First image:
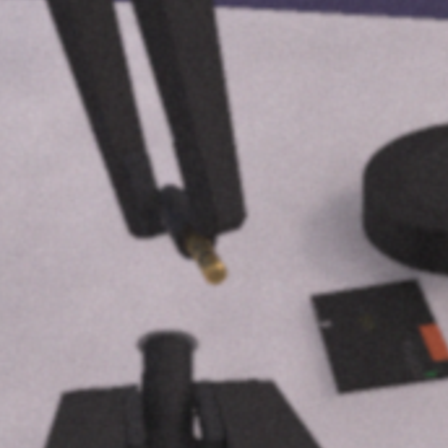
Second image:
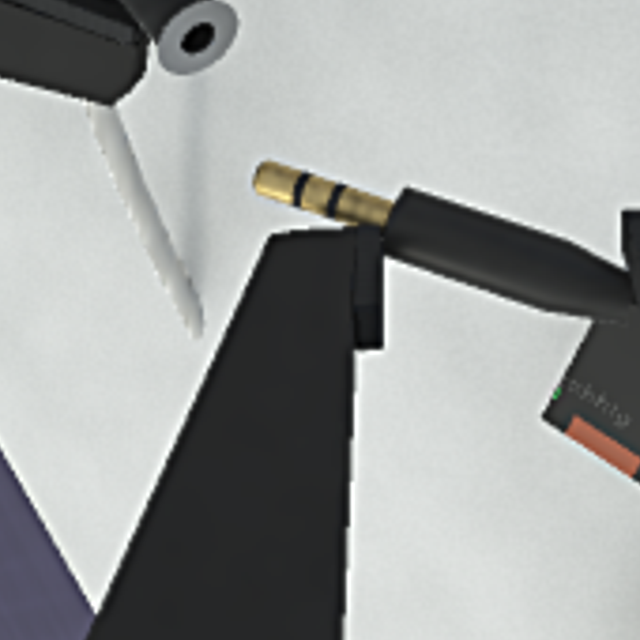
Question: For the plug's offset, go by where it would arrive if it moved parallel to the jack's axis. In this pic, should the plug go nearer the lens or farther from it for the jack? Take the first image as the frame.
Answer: Nearer

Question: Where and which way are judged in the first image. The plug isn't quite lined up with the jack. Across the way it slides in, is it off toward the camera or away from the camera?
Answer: away

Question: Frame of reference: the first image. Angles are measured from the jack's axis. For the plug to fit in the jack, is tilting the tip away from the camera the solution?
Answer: Yes

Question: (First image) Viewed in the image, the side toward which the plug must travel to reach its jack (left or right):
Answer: Left

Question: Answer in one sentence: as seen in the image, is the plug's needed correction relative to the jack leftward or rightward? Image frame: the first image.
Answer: Its needed correction is leftward.

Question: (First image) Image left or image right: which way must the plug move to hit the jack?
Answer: Image left

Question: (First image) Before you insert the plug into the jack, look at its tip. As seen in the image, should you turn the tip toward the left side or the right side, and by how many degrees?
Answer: The left side, 12 degrees

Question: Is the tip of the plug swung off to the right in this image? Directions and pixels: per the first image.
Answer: Yes.
